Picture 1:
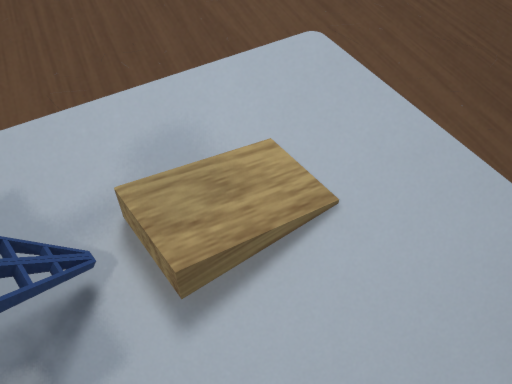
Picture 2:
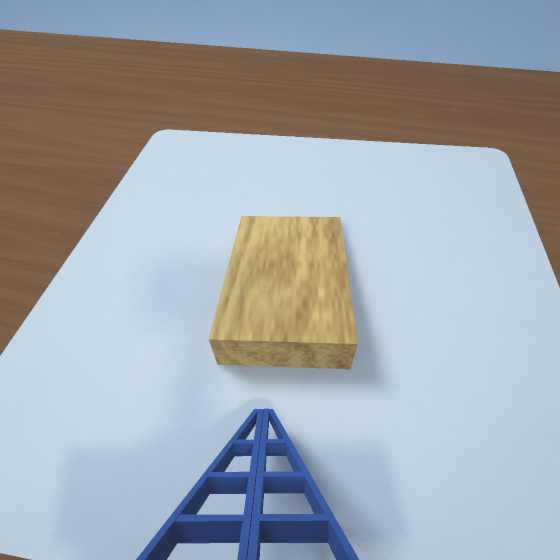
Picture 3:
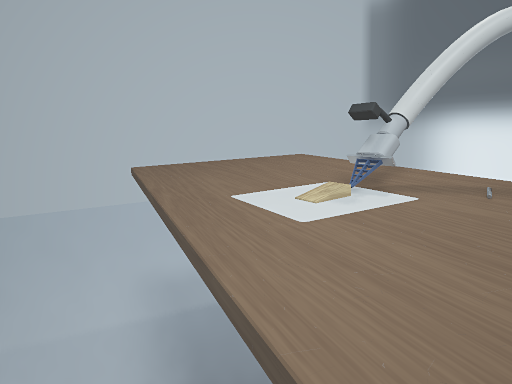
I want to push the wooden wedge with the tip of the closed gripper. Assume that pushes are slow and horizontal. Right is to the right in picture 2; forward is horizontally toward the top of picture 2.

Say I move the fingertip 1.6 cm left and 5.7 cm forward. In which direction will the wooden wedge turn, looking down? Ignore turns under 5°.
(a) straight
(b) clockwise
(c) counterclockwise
b

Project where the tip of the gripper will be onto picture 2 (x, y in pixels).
[232, 291]

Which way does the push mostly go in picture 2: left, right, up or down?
up

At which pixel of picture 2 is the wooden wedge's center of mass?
[286, 292]

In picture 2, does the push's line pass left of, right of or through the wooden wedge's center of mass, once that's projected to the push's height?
Left of it

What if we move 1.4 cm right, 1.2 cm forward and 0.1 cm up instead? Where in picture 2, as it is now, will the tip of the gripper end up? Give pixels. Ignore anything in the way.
[301, 380]

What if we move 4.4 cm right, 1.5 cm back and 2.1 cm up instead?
[407, 436]

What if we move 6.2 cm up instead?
[247, 323]
